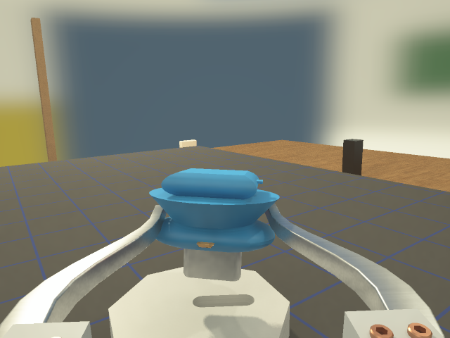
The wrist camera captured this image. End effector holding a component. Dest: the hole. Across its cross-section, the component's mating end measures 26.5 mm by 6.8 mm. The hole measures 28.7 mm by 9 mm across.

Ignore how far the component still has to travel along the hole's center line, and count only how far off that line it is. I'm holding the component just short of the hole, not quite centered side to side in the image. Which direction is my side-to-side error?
Leftward.
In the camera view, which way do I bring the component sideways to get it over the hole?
To the right
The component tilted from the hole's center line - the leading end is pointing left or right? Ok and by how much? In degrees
3° left
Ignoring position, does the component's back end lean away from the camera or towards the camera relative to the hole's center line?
away
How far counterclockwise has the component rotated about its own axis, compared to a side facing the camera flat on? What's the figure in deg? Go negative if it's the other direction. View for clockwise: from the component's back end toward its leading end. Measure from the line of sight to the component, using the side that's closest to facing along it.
-9
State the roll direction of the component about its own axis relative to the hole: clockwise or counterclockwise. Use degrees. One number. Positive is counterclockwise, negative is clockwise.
-10
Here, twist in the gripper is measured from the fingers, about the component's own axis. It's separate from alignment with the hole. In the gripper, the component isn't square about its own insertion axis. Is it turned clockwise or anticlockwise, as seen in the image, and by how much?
clockwise, 9°
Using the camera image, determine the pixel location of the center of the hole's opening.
(223, 300)
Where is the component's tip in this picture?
(211, 276)
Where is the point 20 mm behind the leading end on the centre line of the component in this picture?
(213, 233)
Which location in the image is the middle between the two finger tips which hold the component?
(215, 207)
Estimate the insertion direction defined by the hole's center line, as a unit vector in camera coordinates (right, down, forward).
[0.02, 0.98, 0.19]
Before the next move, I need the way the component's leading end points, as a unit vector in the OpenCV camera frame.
[-0.03, 1.00, 0.07]
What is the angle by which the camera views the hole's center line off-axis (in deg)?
57
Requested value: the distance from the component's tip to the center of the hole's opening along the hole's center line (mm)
12
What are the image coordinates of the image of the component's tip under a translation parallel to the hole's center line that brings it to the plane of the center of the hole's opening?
(212, 300)
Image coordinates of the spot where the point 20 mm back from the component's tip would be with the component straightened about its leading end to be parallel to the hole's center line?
(210, 235)
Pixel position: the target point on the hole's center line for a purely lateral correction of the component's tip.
(223, 276)
